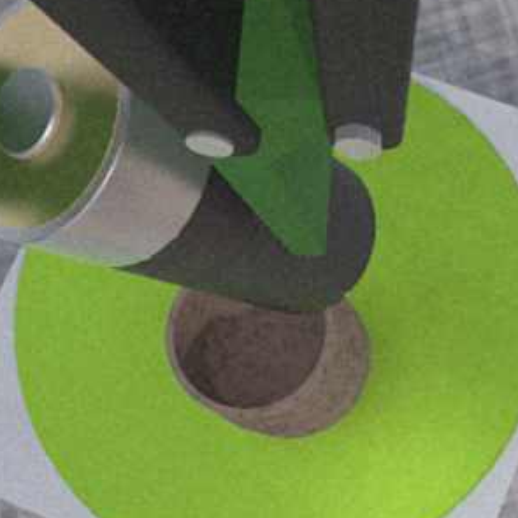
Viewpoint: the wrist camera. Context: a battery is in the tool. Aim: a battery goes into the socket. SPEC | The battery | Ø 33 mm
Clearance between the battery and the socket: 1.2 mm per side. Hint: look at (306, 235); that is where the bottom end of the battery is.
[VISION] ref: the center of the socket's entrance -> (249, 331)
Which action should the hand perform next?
Swing the battery's back end 19° to the right and 4° toward the top of the picture, pivoting on its tip. Move the battery 17.5 mm to the left and 15.8 mm toward the bottom of the picture. Then push it straight in.
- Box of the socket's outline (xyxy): [173, 256, 326, 408]
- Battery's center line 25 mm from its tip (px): (223, 199)
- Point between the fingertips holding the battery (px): (175, 192)
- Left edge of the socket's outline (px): (173, 332)
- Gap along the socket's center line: 17.6 mm
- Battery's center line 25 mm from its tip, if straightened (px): (266, 184)
